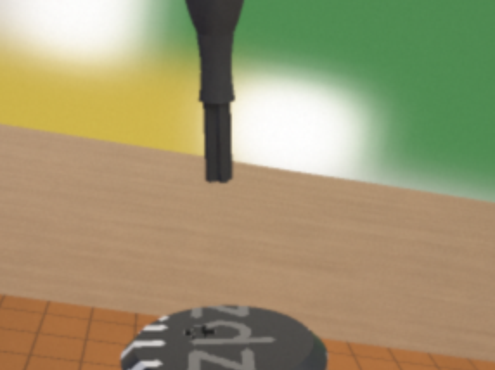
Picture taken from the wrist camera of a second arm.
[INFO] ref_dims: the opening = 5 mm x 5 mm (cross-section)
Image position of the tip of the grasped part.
(219, 180)
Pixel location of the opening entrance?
(199, 331)
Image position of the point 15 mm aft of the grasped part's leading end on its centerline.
(216, 93)
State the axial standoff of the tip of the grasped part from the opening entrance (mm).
22.1 mm
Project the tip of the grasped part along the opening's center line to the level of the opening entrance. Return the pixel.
(223, 297)
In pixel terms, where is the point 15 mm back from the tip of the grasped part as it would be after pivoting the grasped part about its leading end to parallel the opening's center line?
(216, 93)
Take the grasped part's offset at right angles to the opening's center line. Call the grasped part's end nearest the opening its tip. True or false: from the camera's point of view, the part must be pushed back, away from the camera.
False
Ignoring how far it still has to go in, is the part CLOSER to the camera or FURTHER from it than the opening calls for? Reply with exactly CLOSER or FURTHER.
FURTHER
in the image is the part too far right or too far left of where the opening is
too far right
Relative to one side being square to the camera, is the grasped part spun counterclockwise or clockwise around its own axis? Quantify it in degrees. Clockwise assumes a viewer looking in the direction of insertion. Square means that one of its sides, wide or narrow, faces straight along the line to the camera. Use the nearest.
Unclear from this view: probably between 21 degrees counterclockwise and 52 degrees counterclockwise. I'd look again from closer, or from another side.
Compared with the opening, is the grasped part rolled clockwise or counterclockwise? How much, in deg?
Hard to tell from this view: somewhere between 21 degrees counterclockwise and 52 degrees counterclockwise. I'd look again from closer, or from another side.
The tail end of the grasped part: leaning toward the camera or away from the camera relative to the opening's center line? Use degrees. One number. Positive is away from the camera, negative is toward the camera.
-1
